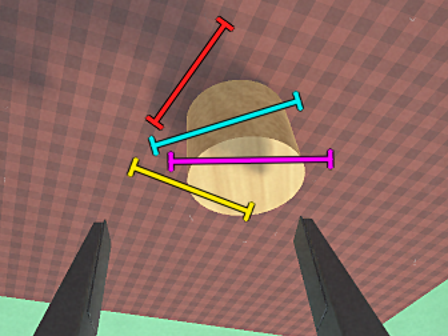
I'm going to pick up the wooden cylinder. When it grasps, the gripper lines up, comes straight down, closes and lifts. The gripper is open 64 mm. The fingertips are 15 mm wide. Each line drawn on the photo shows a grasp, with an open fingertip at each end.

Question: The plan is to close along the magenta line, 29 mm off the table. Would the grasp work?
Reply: Yes.
